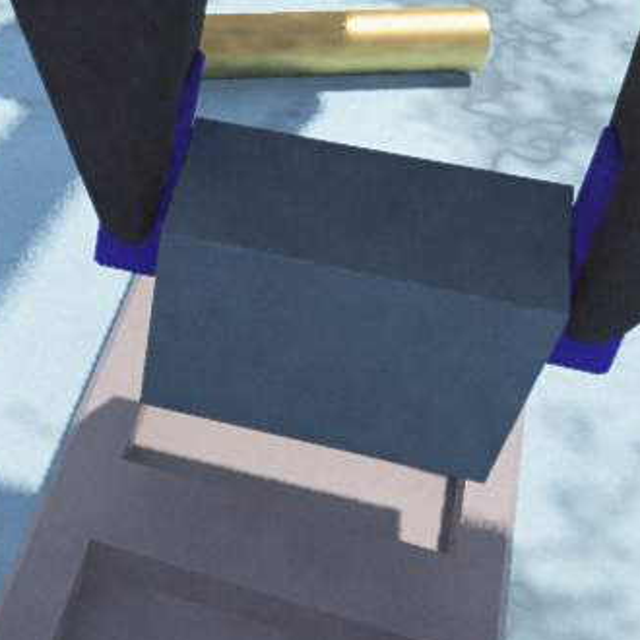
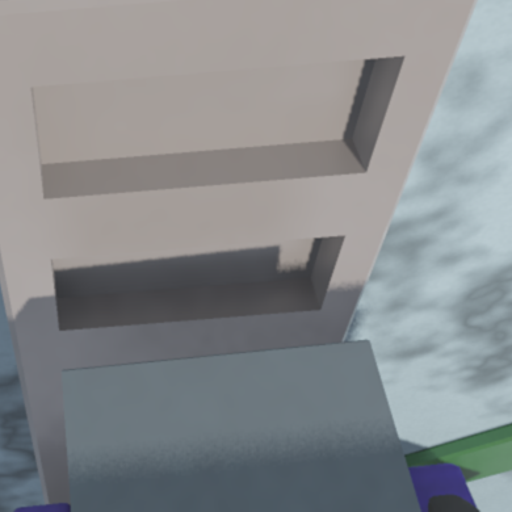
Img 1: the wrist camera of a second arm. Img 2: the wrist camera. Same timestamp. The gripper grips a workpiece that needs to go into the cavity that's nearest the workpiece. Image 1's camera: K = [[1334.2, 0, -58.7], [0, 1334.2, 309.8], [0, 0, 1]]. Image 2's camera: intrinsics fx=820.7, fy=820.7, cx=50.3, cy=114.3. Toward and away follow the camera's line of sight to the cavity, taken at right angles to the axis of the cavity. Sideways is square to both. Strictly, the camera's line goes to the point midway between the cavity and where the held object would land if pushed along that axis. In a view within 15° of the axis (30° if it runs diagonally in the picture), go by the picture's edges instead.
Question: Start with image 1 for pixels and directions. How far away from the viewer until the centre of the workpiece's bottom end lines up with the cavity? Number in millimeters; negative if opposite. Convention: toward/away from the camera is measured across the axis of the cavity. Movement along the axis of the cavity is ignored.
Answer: +1
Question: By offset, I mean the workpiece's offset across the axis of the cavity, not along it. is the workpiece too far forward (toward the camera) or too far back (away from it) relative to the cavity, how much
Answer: too far forward, 1 mm
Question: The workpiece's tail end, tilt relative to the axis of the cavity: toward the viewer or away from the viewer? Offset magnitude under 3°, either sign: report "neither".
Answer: toward
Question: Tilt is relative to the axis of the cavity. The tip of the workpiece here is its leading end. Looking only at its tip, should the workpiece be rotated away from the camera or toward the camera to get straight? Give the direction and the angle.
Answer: Toward the camera, 8°
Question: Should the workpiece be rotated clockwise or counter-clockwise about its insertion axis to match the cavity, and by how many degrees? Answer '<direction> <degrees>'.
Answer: clockwise 3
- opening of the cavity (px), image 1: (298, 448)
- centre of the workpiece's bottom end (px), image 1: (317, 382)
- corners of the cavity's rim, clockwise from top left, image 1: (161, 355), (471, 438), (456, 556), (121, 458)
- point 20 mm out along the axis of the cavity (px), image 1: (335, 318)
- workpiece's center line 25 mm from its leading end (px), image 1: (366, 219)
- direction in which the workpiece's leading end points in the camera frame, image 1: [0.04, 0.64, 0.77]
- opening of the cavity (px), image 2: (193, 286)
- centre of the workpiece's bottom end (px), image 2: (210, 376)
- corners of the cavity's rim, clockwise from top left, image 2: (50, 259), (345, 235), (320, 310), (59, 331)
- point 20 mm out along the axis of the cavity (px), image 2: (224, 439)
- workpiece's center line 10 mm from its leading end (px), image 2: (225, 464)
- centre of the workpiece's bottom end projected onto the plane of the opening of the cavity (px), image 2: (193, 291)
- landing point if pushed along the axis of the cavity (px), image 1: (296, 456)
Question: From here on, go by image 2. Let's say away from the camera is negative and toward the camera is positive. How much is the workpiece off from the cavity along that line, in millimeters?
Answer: -1 mm
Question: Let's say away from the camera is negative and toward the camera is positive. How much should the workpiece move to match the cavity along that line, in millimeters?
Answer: +1 mm
